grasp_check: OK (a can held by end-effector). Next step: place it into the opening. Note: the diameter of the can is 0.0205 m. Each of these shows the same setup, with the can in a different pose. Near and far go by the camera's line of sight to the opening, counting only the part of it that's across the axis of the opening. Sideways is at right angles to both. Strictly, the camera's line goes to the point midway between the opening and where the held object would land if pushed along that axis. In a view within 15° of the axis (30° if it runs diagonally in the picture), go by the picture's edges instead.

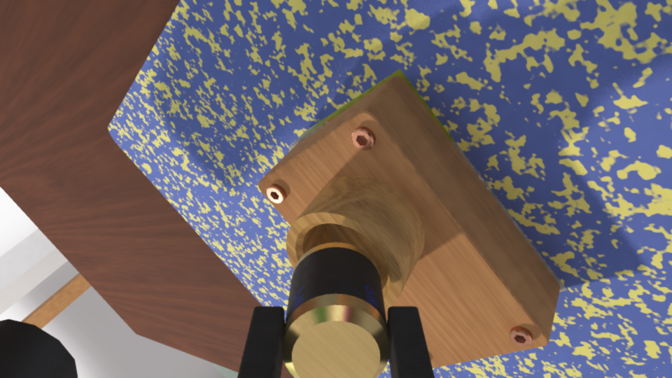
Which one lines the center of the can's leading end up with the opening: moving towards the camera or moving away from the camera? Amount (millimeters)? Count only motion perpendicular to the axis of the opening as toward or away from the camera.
0.2 mm away

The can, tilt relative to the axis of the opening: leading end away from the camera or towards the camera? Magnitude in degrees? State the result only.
25° away
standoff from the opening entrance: 4.2 mm

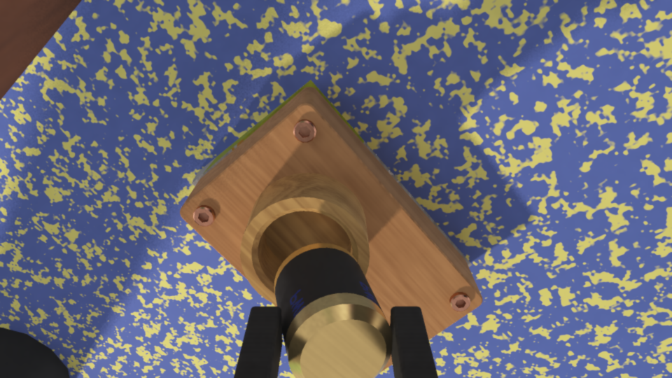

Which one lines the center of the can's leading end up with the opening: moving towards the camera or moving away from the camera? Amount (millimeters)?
3.2 mm towards

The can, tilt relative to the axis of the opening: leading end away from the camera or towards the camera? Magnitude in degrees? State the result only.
1° away
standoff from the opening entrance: 4.1 mm

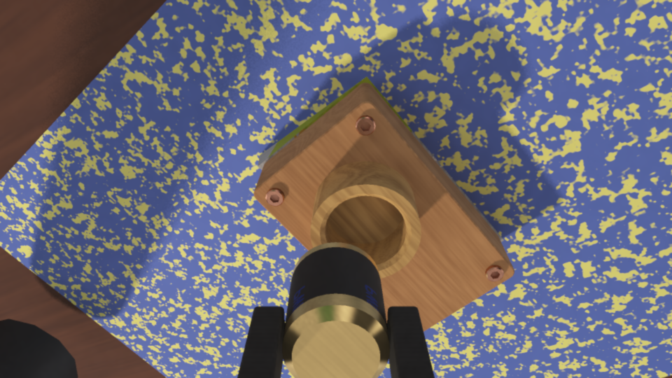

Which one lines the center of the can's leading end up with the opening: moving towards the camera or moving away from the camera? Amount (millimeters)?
3.4 mm away

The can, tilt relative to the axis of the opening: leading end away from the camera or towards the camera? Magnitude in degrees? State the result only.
4° away
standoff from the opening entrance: 25.5 mm

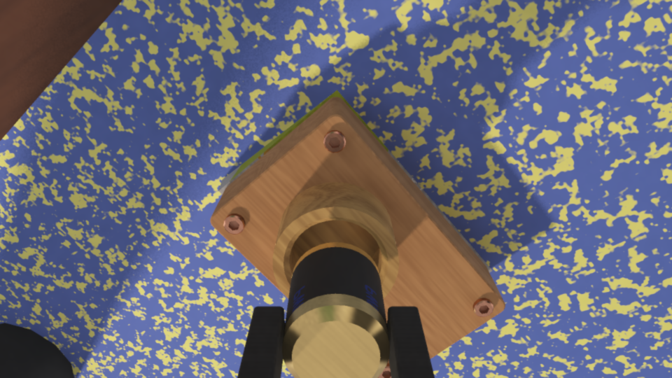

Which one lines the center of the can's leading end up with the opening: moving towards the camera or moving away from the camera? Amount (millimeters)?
0.1 mm towards

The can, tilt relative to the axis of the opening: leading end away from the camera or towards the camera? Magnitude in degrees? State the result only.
0°
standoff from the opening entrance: 5.6 mm

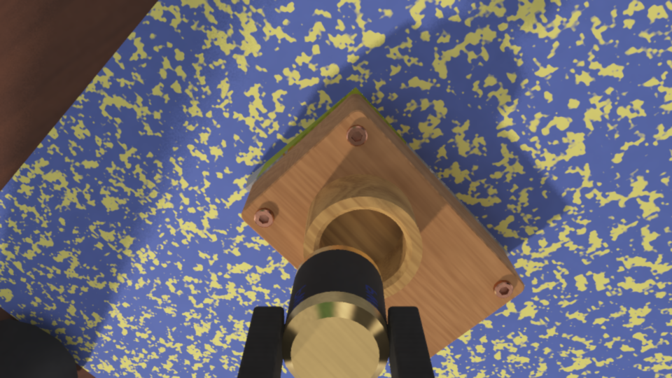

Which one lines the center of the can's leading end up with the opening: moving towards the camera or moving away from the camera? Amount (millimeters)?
0.0 mm

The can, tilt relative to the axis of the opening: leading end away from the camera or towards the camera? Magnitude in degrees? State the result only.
3° away
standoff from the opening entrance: 13.9 mm

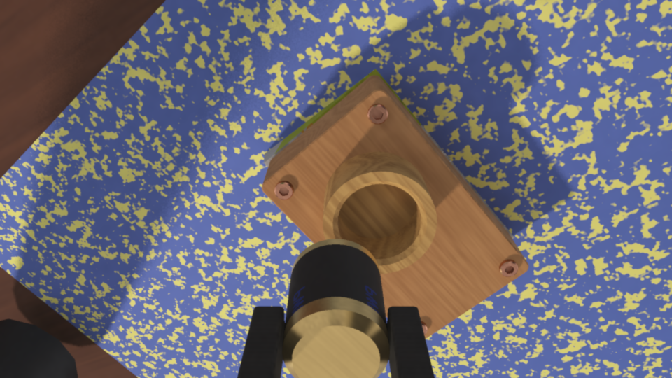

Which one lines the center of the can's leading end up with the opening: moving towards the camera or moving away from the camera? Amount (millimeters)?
0.1 mm towards

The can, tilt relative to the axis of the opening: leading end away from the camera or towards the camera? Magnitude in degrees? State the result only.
3° towards
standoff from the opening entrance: 22.5 mm

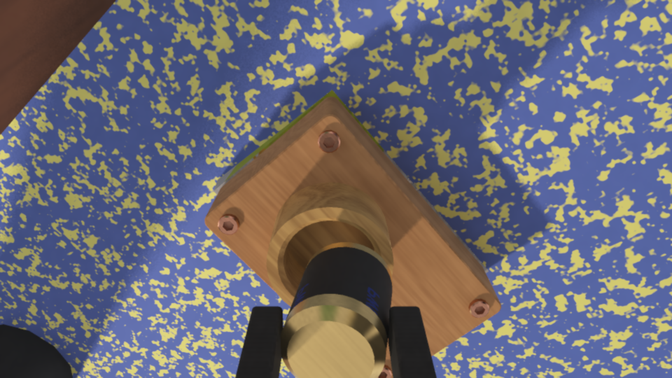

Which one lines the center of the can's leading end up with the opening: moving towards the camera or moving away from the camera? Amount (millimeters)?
0.2 mm towards

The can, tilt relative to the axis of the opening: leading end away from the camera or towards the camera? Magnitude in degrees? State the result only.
0°
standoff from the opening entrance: 5.2 mm

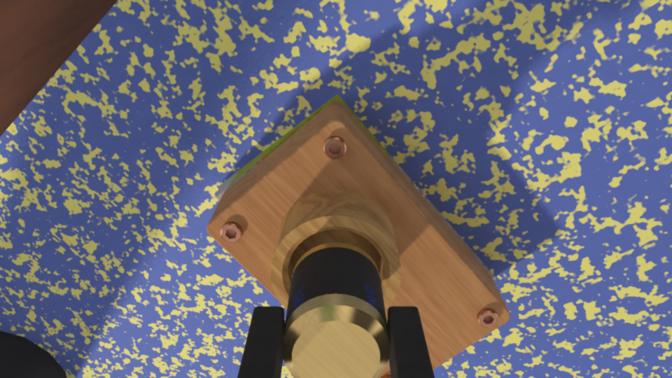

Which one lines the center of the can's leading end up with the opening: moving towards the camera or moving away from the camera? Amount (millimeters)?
0.0 mm

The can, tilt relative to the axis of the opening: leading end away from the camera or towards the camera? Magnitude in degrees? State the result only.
0°
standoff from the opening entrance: 0.9 mm
